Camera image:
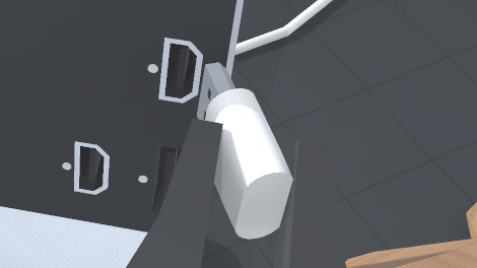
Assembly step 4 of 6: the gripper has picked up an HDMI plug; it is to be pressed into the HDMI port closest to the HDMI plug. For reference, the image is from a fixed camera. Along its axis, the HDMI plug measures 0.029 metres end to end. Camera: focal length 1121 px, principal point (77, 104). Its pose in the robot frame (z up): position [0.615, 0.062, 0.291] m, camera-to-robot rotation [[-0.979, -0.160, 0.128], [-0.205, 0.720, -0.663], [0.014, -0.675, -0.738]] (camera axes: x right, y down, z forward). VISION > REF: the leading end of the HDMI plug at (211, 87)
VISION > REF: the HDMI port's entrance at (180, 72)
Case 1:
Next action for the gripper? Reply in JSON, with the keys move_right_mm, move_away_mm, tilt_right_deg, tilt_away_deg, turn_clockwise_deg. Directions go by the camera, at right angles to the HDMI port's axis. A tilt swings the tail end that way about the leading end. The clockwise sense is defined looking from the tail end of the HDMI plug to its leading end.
{"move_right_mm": -6.3, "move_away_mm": 0.2, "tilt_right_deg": -25, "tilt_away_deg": 2, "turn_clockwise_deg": -1}
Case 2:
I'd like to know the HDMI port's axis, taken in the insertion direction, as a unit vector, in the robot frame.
[0.00, -1.00, 0.00]
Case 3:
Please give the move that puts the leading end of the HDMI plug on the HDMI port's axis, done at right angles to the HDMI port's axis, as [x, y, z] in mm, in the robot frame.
[6.3, 0.0, 0.1]
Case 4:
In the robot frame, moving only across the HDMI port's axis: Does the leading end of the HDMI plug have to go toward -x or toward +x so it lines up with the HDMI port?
+x
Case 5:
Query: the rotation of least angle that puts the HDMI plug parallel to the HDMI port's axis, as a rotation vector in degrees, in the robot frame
[-1, 0, -25]
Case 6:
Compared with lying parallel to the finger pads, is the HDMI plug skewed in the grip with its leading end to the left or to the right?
left
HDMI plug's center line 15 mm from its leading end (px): (237, 145)
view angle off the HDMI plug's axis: 50.2°
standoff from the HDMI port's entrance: 2.8 mm
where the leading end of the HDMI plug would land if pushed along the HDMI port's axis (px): (213, 77)
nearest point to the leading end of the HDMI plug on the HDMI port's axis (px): (178, 82)
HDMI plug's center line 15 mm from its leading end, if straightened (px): (201, 146)
